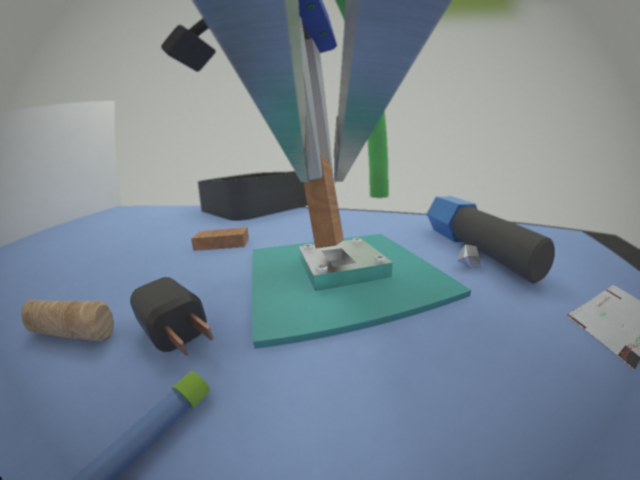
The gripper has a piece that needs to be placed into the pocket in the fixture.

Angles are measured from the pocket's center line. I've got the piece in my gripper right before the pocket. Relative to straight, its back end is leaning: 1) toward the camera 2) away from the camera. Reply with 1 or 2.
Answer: 2
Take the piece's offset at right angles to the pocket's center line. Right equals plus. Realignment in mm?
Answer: 4 mm
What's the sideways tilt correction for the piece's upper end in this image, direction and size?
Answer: Right, 8°
